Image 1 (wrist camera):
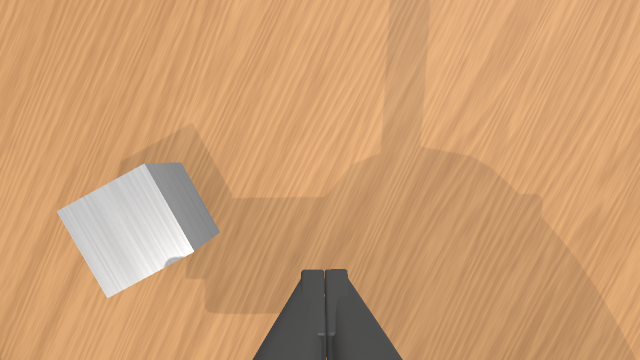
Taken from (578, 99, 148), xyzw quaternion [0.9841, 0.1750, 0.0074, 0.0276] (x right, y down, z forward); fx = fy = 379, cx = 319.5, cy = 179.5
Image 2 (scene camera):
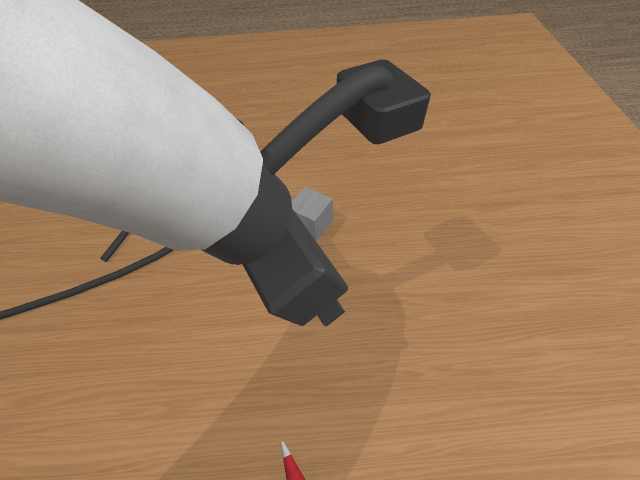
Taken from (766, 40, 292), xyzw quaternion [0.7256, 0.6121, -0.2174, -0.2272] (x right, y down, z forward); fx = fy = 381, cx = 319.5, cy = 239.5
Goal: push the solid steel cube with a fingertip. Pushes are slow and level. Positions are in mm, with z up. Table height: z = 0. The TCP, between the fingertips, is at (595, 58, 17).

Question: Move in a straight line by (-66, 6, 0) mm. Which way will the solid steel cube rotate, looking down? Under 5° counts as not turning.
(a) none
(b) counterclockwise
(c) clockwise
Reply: b
